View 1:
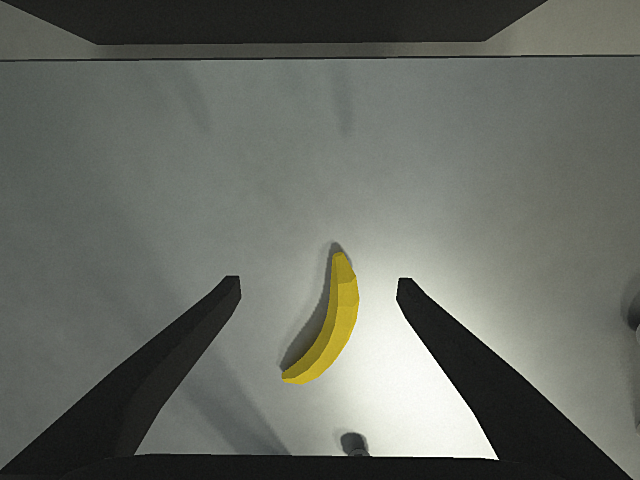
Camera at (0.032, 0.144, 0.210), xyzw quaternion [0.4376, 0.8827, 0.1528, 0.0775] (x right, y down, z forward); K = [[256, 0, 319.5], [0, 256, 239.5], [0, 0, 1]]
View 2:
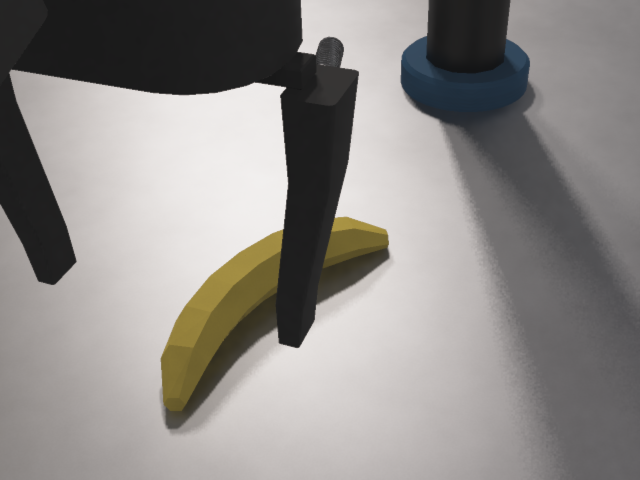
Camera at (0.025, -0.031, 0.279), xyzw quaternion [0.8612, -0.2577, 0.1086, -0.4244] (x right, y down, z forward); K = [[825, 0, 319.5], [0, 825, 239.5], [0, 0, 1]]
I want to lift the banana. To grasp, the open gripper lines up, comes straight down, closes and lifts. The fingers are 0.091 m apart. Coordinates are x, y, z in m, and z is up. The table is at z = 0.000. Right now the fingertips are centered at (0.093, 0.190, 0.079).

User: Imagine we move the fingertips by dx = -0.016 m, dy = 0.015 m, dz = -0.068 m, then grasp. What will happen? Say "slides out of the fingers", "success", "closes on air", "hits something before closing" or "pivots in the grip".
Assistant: closes on air
